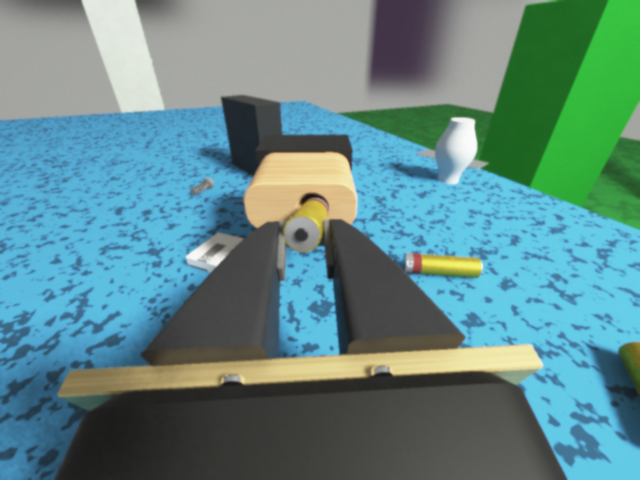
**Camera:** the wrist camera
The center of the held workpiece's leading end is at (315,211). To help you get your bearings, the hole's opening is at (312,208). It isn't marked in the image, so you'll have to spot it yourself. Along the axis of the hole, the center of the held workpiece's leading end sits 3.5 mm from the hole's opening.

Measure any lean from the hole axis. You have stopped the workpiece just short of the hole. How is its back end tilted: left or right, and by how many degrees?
Left, 6°
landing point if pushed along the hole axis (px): (315,208)
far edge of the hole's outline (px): (311,220)
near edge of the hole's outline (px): (312,195)
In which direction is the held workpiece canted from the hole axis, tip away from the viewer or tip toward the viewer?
away
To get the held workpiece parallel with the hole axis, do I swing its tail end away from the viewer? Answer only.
yes
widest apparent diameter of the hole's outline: 28 px
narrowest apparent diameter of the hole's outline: 25 px
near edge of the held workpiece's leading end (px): (316,197)
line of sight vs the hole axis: 27 deg
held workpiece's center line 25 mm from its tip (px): (309,220)
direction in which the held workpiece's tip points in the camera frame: [0.08, -0.27, 0.96]
